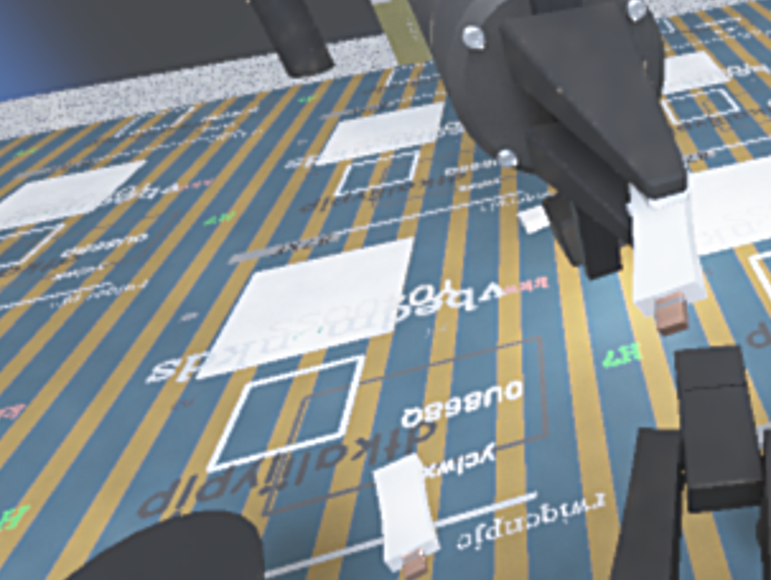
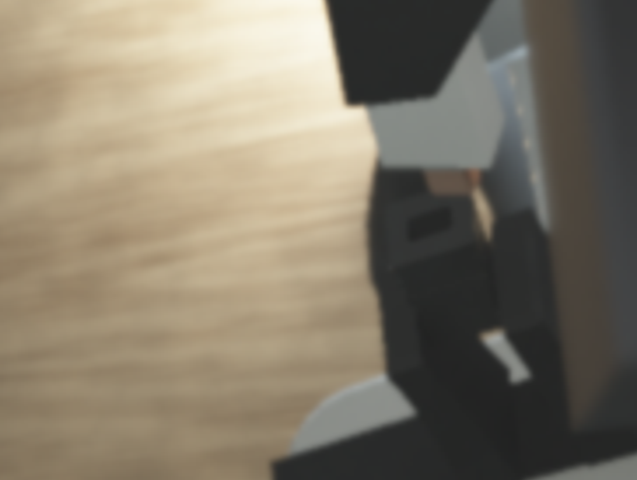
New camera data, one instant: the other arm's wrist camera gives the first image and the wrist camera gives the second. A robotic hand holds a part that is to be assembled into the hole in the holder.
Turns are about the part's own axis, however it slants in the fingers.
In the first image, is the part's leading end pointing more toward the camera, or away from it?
toward

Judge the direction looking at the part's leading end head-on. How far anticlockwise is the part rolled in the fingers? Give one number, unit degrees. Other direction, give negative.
22.2

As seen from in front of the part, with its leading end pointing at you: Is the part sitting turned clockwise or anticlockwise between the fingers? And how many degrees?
anticlockwise, 22.2 degrees
